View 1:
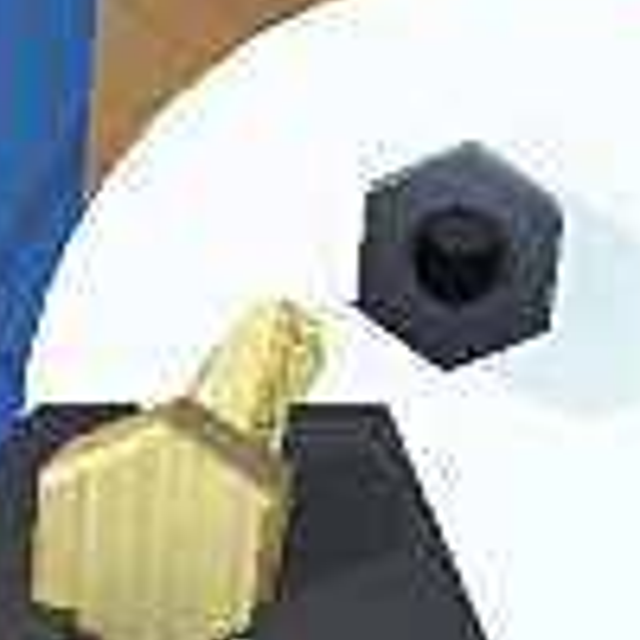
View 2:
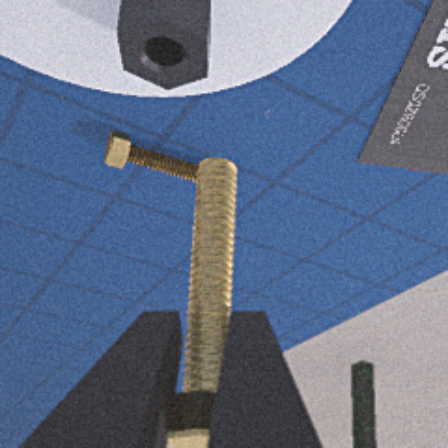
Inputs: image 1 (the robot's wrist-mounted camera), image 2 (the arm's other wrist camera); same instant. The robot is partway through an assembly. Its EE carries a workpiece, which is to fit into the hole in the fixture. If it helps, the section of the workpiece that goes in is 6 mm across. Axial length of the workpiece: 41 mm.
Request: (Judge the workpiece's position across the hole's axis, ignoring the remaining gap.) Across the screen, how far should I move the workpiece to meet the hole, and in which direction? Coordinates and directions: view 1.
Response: 10.1 mm to the right
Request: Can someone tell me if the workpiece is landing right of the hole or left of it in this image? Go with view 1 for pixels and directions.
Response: It's landing left of it.
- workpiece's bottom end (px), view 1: (278, 345)
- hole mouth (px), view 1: (457, 263)
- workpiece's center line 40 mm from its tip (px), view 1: (158, 545)
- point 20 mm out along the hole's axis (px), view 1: (449, 315)
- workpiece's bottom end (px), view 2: (217, 168)
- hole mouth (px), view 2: (164, 56)
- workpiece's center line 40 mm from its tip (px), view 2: (202, 432)
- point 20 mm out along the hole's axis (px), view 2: (153, 157)
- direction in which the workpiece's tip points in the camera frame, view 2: [0.00, -0.93, 0.37]
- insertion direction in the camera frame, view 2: [0.00, -0.93, 0.37]
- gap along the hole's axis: 22.8 mm
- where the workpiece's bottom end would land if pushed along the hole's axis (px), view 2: (224, 50)
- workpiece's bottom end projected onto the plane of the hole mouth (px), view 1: (316, 281)
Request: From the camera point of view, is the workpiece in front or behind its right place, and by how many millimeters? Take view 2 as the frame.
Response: In front, 3.4 mm
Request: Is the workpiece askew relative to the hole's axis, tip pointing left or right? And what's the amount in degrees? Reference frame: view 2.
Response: 0°
